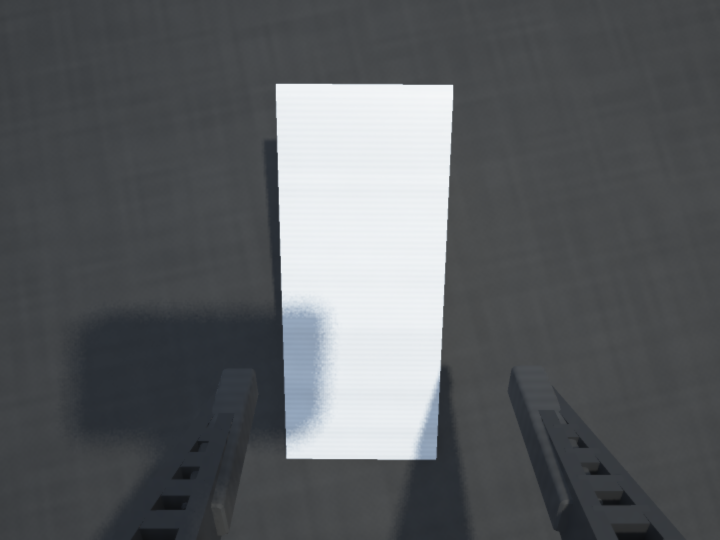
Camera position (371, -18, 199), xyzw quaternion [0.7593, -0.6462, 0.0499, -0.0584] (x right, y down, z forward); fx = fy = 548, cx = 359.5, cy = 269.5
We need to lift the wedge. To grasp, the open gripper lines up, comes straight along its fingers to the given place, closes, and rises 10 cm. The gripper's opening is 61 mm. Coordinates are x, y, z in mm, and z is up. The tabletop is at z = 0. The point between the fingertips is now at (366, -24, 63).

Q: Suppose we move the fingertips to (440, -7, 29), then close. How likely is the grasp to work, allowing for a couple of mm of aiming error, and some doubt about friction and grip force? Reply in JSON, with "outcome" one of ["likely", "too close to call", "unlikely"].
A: {"outcome": "likely"}

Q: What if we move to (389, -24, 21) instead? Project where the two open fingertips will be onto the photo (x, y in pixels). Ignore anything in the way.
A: (294, 304) and (481, 302)

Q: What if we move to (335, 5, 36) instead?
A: (154, 470) and (368, 468)

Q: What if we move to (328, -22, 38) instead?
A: (239, 513) and (459, 511)

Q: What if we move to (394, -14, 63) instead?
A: (238, 264) and (482, 262)

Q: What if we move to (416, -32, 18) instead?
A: (332, 231) and (513, 229)

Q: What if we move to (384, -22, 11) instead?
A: (290, 322) and (469, 321)

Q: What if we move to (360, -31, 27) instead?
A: (299, 399) and (498, 397)

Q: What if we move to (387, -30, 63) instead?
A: (294, 302) and (540, 299)
